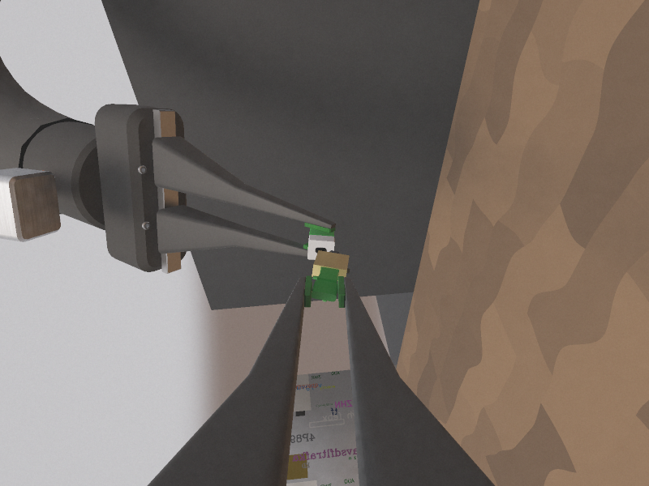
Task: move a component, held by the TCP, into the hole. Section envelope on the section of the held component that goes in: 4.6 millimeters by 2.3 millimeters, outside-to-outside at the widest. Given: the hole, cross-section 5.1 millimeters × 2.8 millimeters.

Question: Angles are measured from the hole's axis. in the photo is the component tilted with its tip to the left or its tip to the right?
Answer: right
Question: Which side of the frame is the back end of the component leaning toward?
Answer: Left
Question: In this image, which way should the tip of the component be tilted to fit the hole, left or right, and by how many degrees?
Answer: Left, 6 degrees
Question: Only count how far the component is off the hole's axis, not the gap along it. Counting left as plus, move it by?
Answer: 6.0 mm
